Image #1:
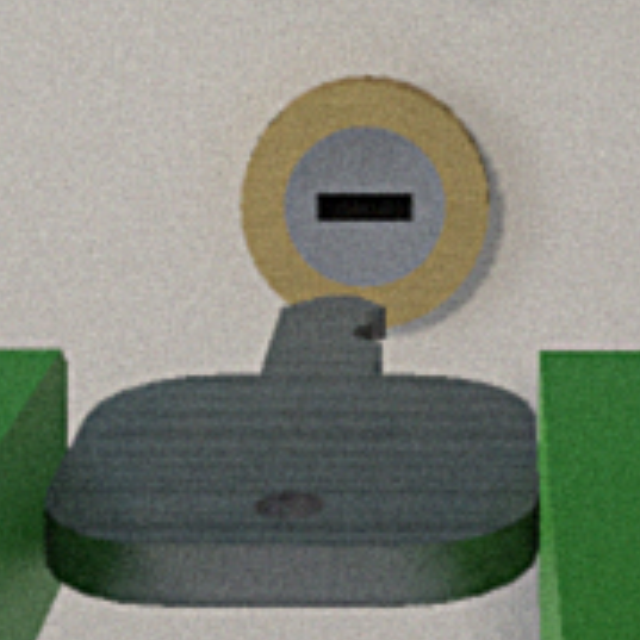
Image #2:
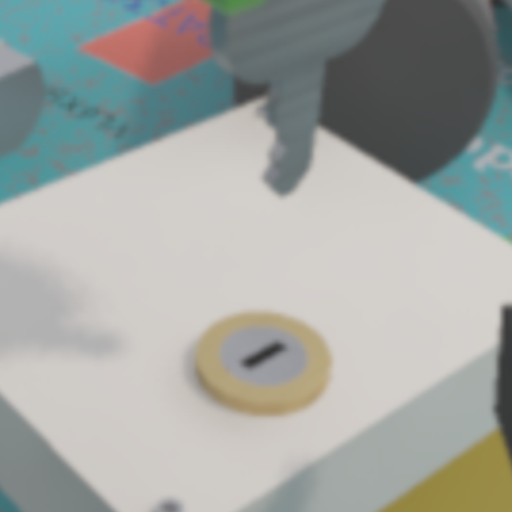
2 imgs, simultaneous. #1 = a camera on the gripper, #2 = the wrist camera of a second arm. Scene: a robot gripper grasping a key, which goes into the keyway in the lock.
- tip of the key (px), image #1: (341, 310)
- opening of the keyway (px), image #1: (364, 206)
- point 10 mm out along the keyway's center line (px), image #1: (358, 236)
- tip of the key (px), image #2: (282, 191)
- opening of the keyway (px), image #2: (263, 355)
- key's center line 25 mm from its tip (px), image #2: (301, 21)
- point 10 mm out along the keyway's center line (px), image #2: (269, 307)
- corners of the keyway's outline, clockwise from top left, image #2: (238, 362), (277, 340), (288, 348), (249, 370)
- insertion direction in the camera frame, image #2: [-0.04, 0.70, 0.71]
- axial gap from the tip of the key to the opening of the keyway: 31.4 mm
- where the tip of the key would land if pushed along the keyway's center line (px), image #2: (264, 355)
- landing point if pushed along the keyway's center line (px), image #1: (364, 205)
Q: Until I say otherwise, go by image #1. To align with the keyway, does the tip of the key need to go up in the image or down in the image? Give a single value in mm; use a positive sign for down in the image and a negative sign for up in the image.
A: +0.1
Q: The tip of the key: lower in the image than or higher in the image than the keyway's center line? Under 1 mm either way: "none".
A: none
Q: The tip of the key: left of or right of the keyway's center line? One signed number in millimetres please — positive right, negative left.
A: 0.0
